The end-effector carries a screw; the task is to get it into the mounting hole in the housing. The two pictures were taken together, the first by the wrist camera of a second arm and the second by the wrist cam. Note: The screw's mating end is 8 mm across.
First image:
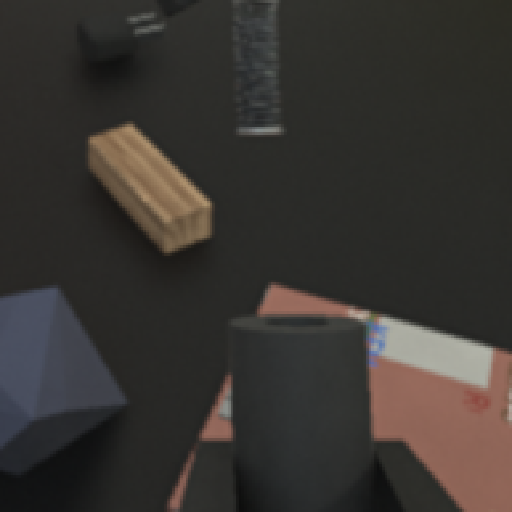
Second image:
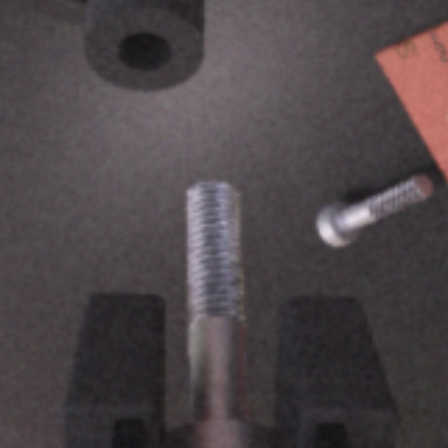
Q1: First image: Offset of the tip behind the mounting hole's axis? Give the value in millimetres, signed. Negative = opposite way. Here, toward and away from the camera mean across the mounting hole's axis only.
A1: +10
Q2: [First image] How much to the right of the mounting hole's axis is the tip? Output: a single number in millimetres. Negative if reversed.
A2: -5
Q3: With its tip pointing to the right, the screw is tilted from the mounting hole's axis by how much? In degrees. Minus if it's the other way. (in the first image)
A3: 0
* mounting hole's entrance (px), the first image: [297, 322]
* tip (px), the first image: [259, 133]
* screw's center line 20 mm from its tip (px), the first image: [255, 16]
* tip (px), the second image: [212, 193]
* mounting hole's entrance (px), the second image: [144, 52]
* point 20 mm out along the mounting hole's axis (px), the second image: [141, 147]
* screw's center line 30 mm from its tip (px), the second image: [218, 379]
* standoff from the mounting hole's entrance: 29 mm
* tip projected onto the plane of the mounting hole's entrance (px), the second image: [210, 52]
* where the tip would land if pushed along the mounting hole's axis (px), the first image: [265, 313]
